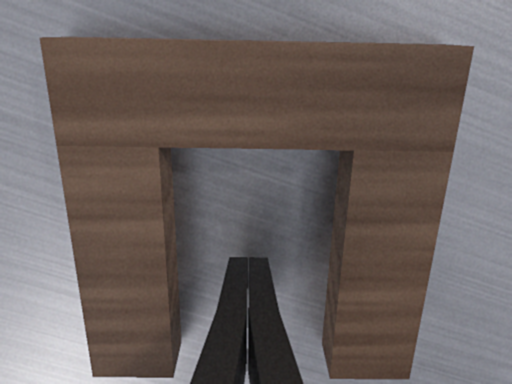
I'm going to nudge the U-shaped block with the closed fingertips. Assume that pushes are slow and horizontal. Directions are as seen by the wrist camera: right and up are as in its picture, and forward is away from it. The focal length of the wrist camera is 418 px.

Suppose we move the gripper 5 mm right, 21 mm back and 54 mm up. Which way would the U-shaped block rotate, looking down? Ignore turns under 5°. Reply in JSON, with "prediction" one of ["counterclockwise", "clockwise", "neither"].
{"prediction": "neither"}

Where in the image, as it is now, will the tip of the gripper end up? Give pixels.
[270, 53]

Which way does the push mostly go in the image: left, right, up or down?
up

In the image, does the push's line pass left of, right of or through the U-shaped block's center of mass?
Through it
